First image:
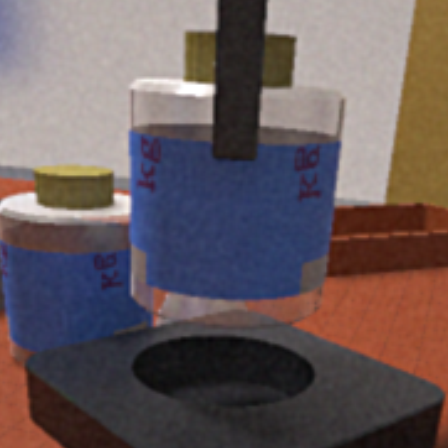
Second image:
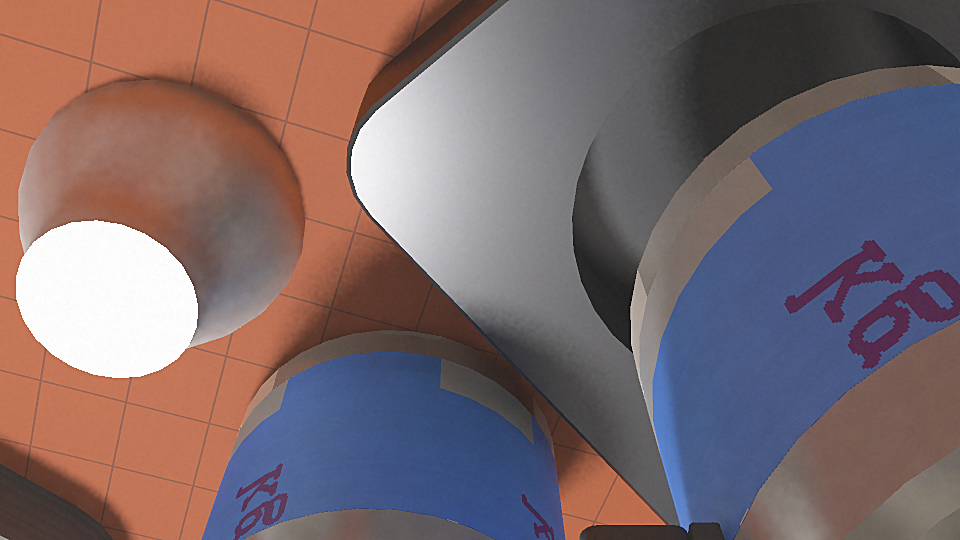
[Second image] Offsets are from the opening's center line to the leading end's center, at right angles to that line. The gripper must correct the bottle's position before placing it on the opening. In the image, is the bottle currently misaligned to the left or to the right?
To the right

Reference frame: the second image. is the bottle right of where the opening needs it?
yes
